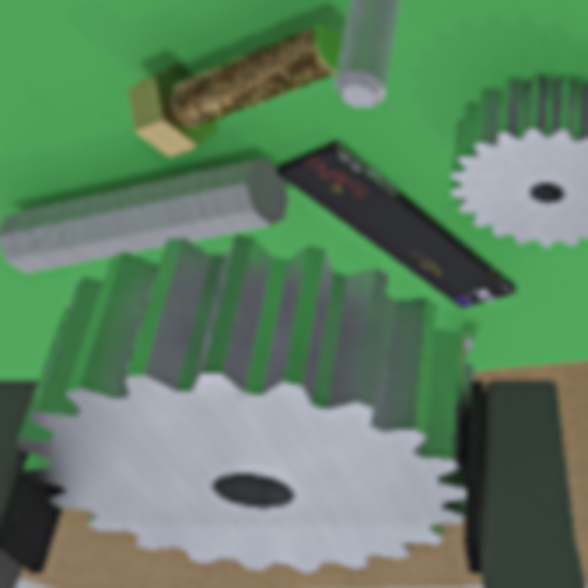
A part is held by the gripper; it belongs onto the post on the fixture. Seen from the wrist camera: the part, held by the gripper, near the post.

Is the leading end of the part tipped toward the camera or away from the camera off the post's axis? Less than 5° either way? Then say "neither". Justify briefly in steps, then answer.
Leading end at (277, 366)
10 mm back along its center line: (264, 433)
If it were straight, that would be at (263, 437)
The difference has a component of 3.9 px toward the camera
At about 2.71 px/mm, that's 3.9 / 2.71 = 1.4 mm
Its rear end leans asin(1.4 / 10) = 8° that way, so its leading end points away from the camera
Answer: away
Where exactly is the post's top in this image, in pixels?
(358, 96)
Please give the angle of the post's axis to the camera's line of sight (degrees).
50°
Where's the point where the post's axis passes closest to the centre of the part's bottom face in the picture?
(309, 371)
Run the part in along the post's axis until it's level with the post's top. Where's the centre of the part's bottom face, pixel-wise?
(331, 91)
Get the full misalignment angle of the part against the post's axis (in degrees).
8°
